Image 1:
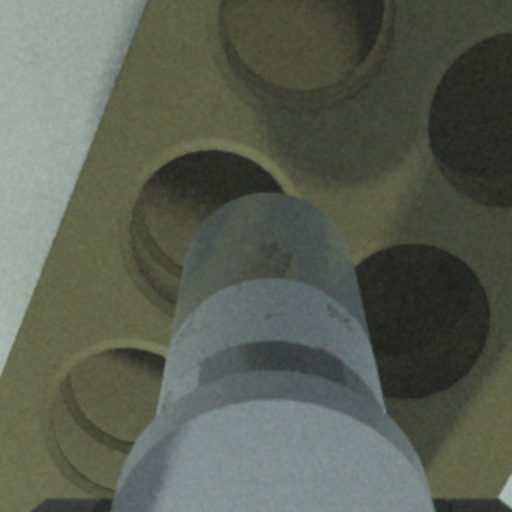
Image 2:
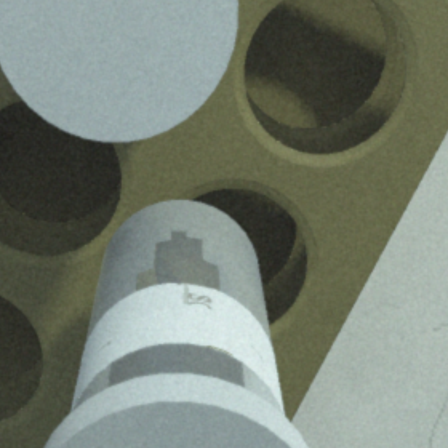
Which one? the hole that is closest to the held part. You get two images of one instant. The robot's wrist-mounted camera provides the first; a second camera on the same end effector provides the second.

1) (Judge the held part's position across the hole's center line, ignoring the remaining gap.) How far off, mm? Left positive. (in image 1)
-9.7 mm
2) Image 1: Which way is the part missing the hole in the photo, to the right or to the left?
It's missing it to the right.
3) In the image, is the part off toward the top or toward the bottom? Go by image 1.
Bottom
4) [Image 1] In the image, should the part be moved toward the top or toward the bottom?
Top
